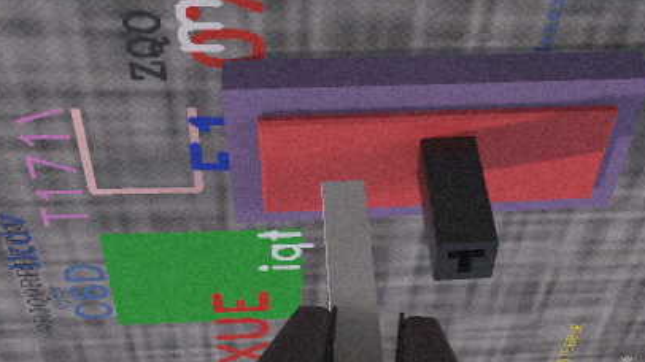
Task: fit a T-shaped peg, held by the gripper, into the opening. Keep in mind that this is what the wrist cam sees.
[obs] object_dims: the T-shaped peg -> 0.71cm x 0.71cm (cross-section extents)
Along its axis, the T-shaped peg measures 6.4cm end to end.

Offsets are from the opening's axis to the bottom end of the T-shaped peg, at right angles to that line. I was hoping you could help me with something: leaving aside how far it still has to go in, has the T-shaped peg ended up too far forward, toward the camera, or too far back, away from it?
forward
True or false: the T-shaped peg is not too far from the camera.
True
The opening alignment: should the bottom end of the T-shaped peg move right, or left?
right
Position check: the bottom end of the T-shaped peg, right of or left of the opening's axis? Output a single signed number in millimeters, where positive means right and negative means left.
-21
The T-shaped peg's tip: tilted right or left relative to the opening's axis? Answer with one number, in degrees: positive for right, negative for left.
-0.3
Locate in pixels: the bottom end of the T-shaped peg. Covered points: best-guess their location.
(342, 194)
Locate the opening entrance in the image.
(465, 261)
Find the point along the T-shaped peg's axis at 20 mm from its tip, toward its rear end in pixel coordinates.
(350, 290)
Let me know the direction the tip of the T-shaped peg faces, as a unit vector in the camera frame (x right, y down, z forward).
[-0.12, -0.72, 0.68]
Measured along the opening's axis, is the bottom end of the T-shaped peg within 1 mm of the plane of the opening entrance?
yes
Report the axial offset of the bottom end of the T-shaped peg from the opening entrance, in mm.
0
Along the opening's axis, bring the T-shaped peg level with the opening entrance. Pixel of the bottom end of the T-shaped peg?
(342, 193)
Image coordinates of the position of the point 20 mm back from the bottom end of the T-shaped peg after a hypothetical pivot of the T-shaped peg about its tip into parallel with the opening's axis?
(349, 290)
